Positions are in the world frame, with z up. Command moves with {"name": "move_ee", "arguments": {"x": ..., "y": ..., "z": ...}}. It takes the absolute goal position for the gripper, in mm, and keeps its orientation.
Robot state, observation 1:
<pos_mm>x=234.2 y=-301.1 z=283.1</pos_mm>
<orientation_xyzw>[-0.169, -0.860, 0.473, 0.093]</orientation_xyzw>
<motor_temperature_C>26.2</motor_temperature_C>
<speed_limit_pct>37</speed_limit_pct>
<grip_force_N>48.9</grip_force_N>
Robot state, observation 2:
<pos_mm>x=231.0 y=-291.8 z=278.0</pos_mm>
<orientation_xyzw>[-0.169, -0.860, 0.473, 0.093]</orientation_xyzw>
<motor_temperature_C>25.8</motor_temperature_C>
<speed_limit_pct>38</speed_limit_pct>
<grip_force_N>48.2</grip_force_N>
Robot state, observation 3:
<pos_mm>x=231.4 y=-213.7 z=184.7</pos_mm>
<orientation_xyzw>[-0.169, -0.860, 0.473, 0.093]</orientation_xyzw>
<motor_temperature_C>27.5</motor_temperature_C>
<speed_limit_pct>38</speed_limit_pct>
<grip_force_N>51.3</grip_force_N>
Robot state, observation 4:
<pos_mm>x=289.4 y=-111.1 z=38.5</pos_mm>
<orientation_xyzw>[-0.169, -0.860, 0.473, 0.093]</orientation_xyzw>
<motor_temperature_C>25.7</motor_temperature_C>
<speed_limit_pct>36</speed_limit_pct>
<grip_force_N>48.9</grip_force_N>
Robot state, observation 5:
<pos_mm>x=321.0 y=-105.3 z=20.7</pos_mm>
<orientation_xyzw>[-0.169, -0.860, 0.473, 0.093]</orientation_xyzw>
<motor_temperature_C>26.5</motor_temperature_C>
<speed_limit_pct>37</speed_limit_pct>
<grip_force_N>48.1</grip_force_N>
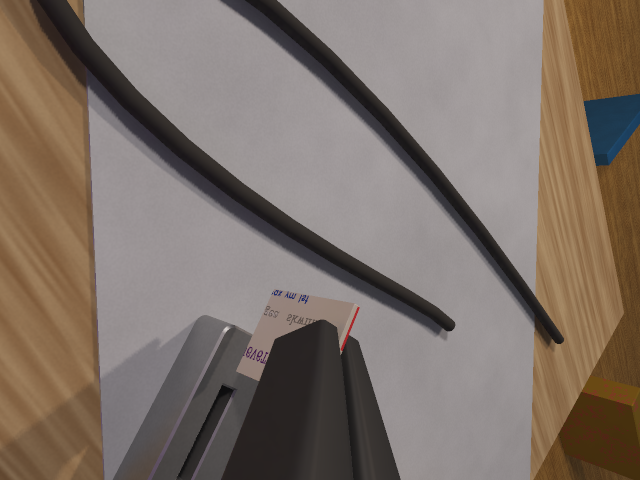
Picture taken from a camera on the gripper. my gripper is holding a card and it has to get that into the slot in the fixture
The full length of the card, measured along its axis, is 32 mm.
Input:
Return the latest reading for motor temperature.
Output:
26.5 C
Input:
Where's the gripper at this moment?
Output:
x=321.0 y=-105.3 z=20.7
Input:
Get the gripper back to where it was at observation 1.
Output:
{"name": "move_ee", "arguments": {"x": 234.2, "y": -301.1, "z": 283.1}}
